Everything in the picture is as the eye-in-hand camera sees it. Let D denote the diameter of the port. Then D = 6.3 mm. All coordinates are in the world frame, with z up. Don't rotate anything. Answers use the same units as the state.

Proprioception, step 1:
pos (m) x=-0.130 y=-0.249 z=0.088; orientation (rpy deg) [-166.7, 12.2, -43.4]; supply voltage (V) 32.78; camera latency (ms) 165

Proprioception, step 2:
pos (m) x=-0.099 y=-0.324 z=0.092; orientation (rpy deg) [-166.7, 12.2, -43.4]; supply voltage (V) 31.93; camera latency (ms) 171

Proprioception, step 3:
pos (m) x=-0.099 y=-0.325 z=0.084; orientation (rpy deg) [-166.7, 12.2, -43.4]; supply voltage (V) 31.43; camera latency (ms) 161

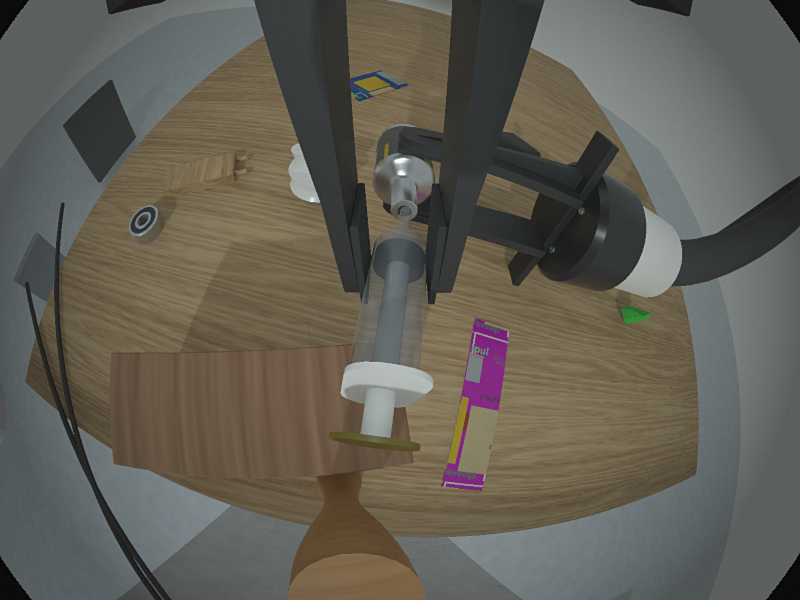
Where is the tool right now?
x=-0.099 y=-0.325 z=0.084
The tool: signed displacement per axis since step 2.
x=0.000 y=-0.001 z=-0.008
